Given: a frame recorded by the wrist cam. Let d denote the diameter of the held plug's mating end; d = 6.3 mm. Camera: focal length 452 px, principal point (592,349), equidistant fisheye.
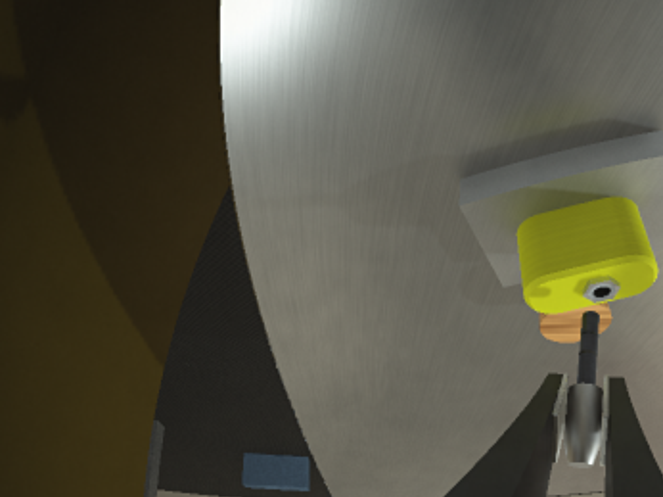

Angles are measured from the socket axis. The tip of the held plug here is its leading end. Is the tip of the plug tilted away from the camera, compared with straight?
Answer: Yes
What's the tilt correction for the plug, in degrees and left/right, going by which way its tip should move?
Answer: 14° left
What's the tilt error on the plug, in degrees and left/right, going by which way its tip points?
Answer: 14° right
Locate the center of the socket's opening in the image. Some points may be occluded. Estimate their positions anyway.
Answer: (601,292)
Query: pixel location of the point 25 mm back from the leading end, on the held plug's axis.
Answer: (586,376)
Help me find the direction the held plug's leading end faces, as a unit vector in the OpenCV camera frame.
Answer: [0.06, -0.88, 0.47]
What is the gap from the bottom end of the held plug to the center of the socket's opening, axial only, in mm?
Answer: 7
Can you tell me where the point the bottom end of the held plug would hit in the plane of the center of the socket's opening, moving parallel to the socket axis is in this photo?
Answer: (587,298)
